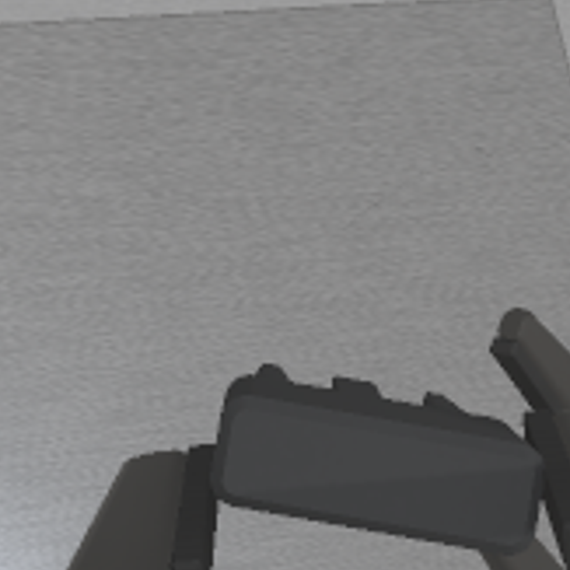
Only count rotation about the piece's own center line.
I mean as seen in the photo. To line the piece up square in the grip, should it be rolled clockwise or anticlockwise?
anticlockwise
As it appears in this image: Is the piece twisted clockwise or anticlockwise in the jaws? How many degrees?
16° clockwise
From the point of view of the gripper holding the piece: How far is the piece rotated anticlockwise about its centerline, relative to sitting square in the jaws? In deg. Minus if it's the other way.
-16
